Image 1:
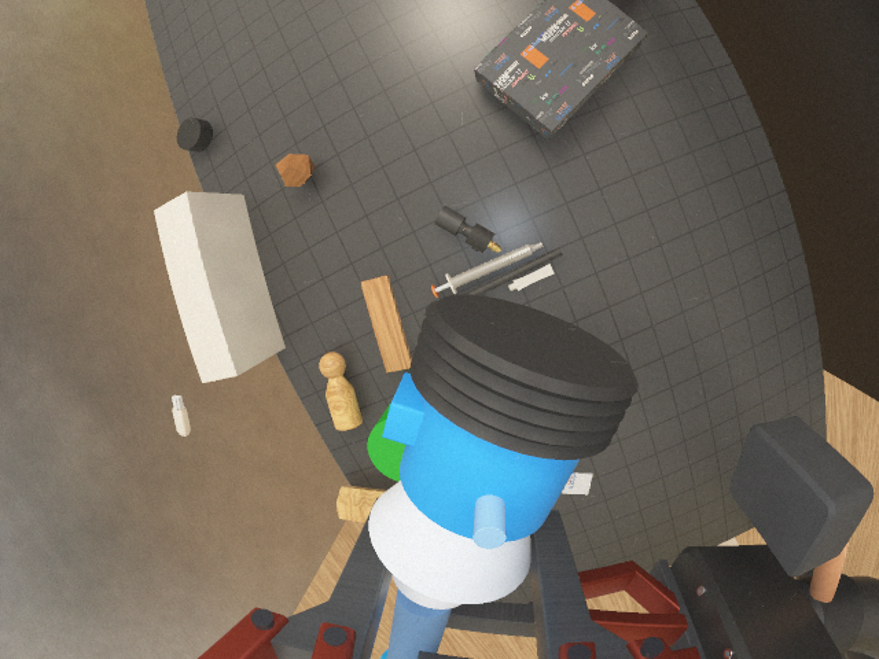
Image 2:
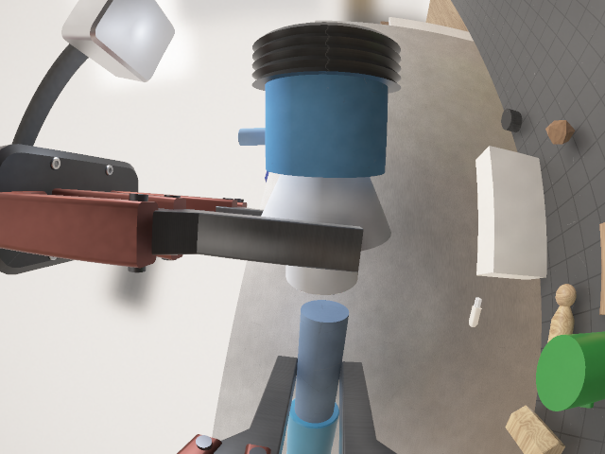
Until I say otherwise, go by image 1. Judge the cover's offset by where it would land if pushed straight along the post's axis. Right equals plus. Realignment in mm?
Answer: -1 mm

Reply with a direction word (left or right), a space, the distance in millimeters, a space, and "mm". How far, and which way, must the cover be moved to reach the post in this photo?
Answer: left 1 mm

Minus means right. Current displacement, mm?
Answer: -1 mm

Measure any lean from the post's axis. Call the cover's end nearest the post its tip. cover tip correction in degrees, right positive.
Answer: 8

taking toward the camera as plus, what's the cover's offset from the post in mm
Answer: +2 mm

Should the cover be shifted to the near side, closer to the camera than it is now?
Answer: No

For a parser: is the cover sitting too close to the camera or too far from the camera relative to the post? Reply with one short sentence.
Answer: It is too close to the camera.

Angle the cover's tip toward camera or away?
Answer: toward
